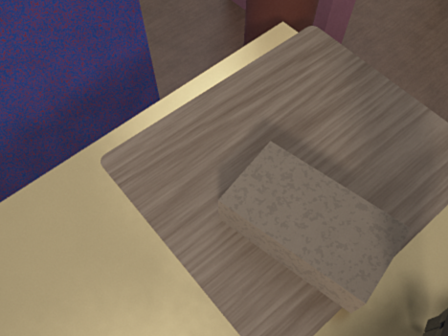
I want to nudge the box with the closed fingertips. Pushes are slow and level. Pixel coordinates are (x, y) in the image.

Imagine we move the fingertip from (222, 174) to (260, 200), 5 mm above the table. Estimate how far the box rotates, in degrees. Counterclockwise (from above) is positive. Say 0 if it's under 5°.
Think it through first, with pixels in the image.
In the image, it goes mostly right.
The center of mass is at (308, 223). Projected to the push's height, it's at (305, 229).
The push's line passes through the center of mass.
Pushing right, through the center of mass, slides it with almost no turn.
Answer: 0
